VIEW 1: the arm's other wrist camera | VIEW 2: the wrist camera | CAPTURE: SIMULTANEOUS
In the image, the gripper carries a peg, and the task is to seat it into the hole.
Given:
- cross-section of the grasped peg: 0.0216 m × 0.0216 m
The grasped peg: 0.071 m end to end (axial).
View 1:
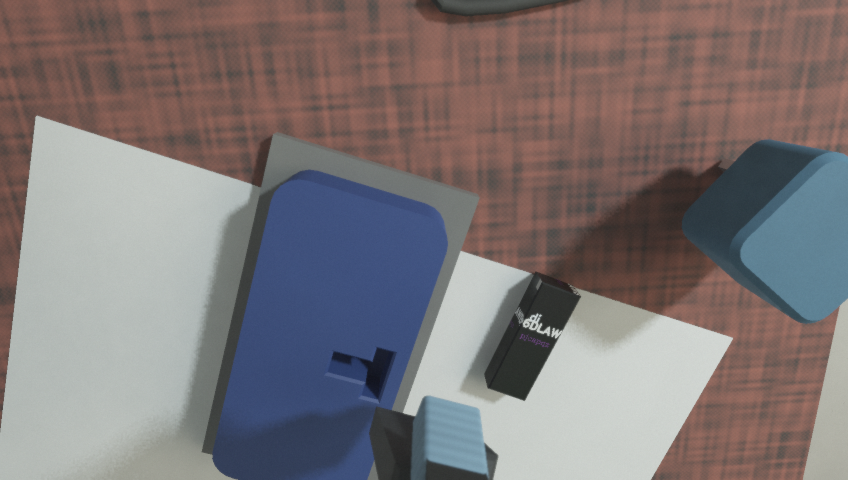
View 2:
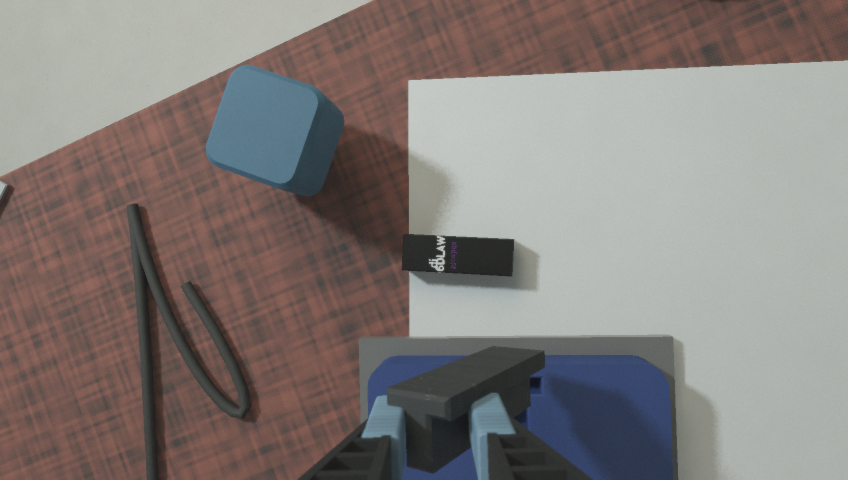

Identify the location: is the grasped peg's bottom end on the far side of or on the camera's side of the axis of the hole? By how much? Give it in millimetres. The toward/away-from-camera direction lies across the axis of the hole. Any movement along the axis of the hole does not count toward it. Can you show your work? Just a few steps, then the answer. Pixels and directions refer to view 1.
View 1: tip at [402, 426], hole at [358, 370]
View 2: tip at [520, 375], hole at [516, 404]
Let g be the gap along the axis, d the offset away from view 1's camera, and s the offset to the right in view 1
s ≈ 18.2 mm
In view 1 it looks 15.9 mm out along the axis: 0.54 g + 0.84 d - 0.07 s = 15.9
In view 2 it looks 3.4 mm across the axis (right is positive): 1.0 d - 0.04 s = 3.4
Solving: g = 25.4 mm, d = 4.1 mm
Answer: 4.1 mm to the far side
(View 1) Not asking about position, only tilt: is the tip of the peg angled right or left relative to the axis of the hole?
Left
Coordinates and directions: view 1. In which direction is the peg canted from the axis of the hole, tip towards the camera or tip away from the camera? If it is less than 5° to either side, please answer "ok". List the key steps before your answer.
Tip at [402, 426]
20 mm back along its center line: [410, 440]
If it were straight, that would be at [401, 469]
The difference has a component of 24.3 px towards the camera
At about 2.7 px/mm, that's 24.3 / 2.7 = 9.0 mm
Its tail end leans asin(9.0 / 20) = 27° that way, so its tip points away from the camera
Answer: Away
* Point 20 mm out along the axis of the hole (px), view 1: [352, 402]
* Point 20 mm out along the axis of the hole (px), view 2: [519, 419]
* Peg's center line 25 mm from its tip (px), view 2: [491, 391]
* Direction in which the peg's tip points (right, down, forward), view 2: [0.56, -0.01, 0.83]
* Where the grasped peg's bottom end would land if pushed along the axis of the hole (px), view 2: [516, 361]
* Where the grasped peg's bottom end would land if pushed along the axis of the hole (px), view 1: [404, 384]
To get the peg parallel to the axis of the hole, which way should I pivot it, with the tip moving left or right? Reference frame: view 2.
Left
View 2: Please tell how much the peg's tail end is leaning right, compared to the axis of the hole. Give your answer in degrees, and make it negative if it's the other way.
-27
